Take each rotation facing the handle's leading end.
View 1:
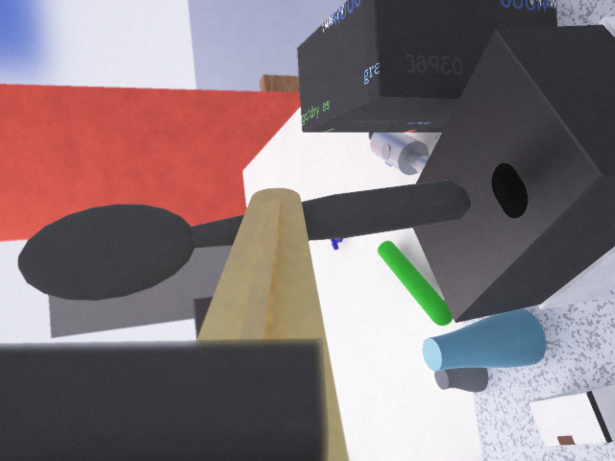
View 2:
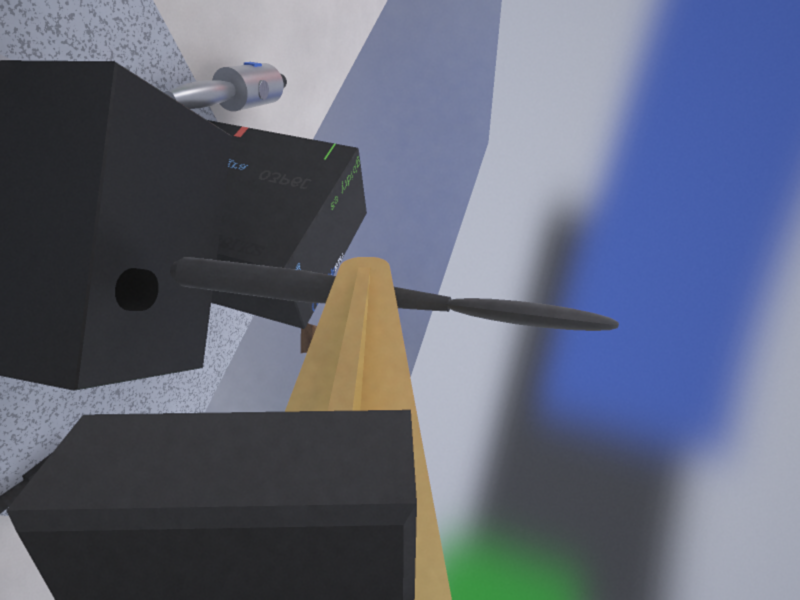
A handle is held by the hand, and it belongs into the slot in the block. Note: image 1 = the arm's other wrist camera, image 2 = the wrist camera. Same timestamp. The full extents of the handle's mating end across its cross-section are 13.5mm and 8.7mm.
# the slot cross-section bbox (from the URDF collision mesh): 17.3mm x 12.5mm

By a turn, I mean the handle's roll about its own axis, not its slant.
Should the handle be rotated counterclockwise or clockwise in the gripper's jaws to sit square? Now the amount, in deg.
clockwise, 28 degrees
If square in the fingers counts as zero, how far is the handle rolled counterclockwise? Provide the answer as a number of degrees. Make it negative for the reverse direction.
28
